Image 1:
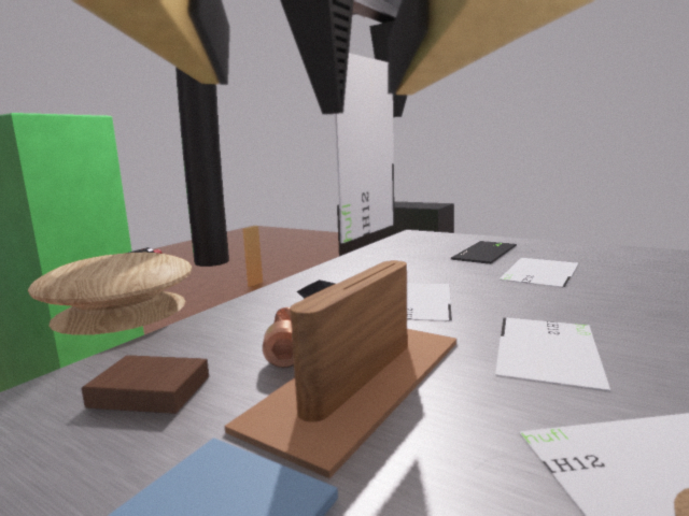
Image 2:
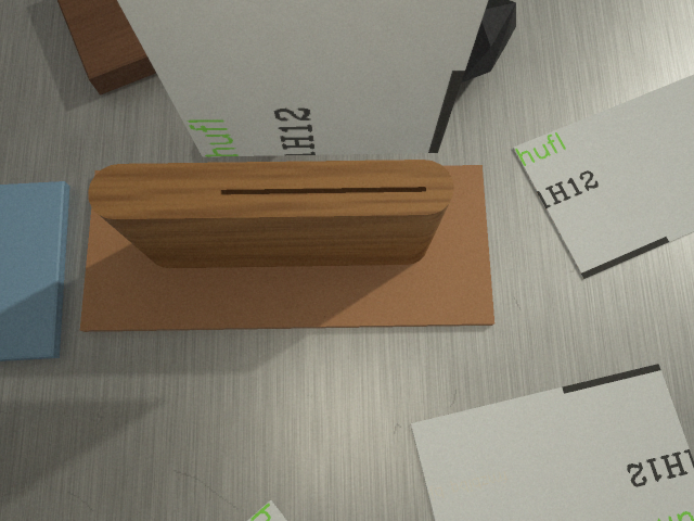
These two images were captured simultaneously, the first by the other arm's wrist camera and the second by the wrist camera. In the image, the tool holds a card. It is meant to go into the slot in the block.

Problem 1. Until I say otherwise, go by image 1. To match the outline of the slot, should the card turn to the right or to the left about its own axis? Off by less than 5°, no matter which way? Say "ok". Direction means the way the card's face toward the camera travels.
ok

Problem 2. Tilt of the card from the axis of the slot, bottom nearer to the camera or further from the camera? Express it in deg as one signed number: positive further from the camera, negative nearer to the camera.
0
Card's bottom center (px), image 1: [370, 232]
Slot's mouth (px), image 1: [371, 275]
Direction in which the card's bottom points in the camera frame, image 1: [0.04, 0.97, 0.23]
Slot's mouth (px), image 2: [323, 190]
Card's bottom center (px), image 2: [320, 153]
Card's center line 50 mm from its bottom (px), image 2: [305, 12]
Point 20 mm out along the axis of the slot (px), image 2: [320, 159]
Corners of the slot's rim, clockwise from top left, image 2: [224, 189], [422, 186], [422, 191], [224, 194]
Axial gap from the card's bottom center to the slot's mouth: 23.1 mm
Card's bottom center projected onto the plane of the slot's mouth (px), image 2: [323, 190]
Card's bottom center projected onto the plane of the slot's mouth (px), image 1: [371, 275]
